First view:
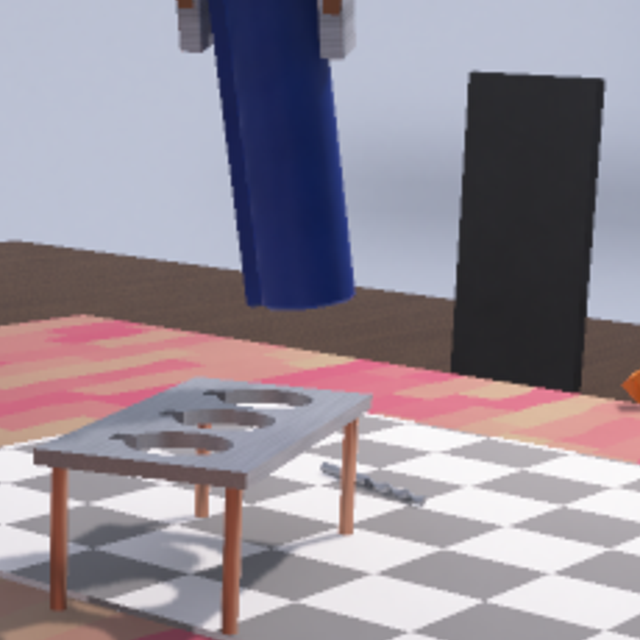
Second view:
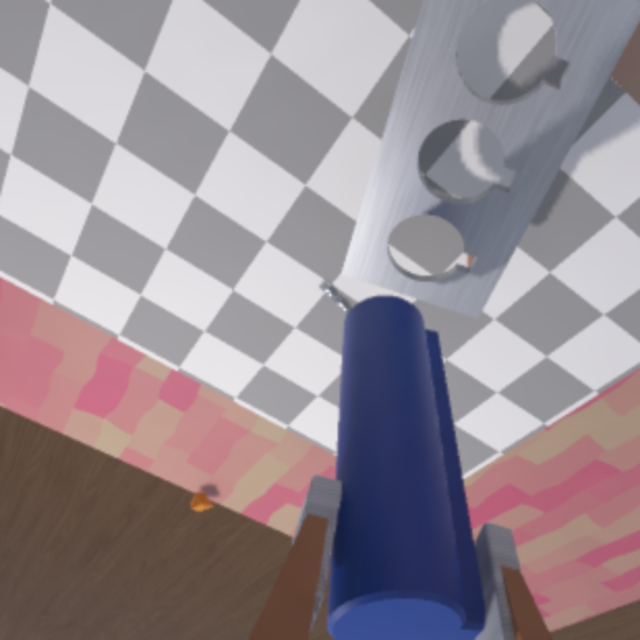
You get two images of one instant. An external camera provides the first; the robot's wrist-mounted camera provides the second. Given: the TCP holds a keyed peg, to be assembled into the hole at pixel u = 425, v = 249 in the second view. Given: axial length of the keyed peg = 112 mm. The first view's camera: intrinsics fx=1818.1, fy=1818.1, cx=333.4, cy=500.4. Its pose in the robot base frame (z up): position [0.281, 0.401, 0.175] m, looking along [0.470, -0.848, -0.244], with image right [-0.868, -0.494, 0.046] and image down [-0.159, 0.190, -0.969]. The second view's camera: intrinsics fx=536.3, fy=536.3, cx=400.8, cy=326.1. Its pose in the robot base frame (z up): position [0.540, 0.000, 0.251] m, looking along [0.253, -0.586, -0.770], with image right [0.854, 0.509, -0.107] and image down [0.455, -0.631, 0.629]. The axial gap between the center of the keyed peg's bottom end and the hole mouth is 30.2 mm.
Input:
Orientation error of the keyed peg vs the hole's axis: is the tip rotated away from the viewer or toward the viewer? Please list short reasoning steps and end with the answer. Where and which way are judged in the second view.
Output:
If it were straight, the keyed peg would be seen about 40° from end-on
It's seen about 38° from end-on
Its back end leans 40 - 38 = 2° toward the viewer, so its tip points away from the viewer
Final answer: away
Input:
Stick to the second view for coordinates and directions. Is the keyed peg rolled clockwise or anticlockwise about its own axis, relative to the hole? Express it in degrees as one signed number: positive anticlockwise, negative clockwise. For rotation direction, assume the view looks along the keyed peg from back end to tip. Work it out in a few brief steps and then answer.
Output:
Across its tip, its midline runs from (341, 317) to (425, 335)
Matched to the hole, that would run from (341, 317) to (425, 335)
So it's rolled about 0°
Final answer: 0
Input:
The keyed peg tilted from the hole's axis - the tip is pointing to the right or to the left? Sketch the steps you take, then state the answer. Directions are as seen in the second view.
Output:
Tip at (384, 326)
50 mm back along its center line: (388, 423)
If it were straight, that would be at (363, 425)
The difference has a component of 24.2 px to the right
At about 3.15 px/mm, that's 24.2 / 3.15 = 7.7 mm
Its back end leans asin(7.7 / 50) = 9° that way, so its tip points to the left
Final answer: left
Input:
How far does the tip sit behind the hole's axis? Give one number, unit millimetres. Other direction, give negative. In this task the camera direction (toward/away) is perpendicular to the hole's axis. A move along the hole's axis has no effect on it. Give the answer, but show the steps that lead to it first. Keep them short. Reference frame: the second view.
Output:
The second view: tip at (384, 326), hole at (425, 249)
The first view: tip at (309, 301), hole at (265, 398)
Let g be the gap along the axis, d the offset away from the second view's camera, and s the offset to the right in the second view
s ≈ -10.9 mm
In the second view it looks 31.5 mm out along the axis: 0.52 g + 0.85 d + 0.04 s = 31.5
In the first view it looks 32.9 mm out along the axis: 0.98 g + 0.19 d + 0.03 s = 32.9
Solving: g = 30.2 mm, d = 19.1 mm
Final answer: +19.1
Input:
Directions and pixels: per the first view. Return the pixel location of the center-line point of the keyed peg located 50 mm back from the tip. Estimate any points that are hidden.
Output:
(291, 152)
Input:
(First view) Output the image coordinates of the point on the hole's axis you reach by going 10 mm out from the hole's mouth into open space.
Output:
(266, 368)
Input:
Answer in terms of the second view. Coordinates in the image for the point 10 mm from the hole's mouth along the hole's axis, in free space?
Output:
(423, 262)
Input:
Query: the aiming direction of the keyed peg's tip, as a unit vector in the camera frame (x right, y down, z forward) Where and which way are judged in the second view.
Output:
[-0.05, -0.61, 0.79]
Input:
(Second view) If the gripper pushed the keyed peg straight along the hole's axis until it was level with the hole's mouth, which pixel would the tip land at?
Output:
(393, 282)
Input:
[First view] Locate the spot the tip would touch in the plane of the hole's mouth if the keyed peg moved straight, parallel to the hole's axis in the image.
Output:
(305, 390)
